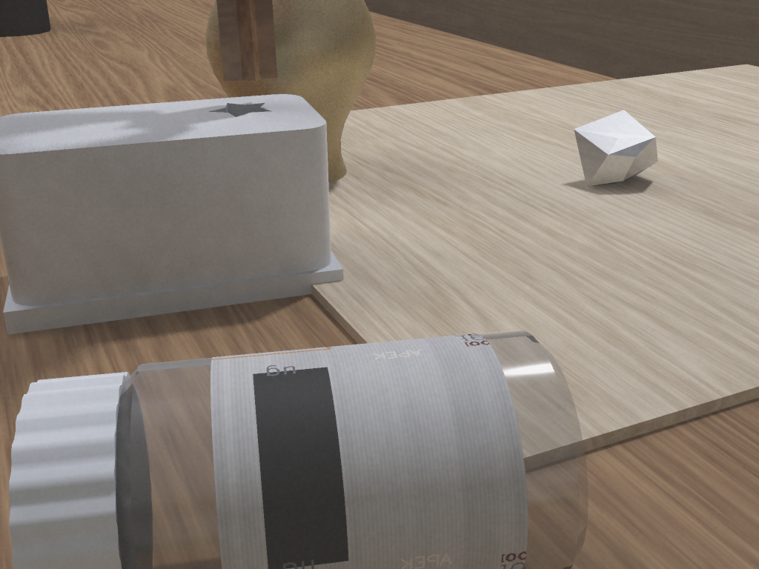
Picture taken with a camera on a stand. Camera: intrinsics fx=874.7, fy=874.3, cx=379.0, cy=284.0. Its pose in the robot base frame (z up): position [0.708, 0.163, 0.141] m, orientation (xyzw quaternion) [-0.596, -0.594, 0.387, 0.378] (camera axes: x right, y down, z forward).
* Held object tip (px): (248, 78)
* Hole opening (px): (241, 109)
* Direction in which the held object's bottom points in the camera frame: [0.03, 0.95, 0.31]
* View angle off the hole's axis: 77°
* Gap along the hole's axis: 7 mm
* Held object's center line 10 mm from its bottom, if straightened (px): (246, 40)
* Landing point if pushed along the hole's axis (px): (250, 106)
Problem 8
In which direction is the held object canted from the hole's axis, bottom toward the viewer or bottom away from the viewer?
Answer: Toward
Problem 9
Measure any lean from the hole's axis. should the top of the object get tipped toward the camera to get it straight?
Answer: yes
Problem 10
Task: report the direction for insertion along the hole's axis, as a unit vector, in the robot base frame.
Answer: [0.00, 0.00, -1.00]
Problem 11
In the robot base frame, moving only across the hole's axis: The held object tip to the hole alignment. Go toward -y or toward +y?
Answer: -y
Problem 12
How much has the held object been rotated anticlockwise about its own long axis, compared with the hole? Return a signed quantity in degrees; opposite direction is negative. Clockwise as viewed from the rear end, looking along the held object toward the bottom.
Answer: +23
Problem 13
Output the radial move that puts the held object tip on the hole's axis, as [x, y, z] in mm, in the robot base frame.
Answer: [3.2, -2.0, 0.0]
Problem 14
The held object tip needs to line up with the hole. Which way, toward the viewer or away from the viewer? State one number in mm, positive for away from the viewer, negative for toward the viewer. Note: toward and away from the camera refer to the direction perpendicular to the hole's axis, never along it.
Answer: -3
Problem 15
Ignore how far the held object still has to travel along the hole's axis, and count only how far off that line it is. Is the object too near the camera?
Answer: No
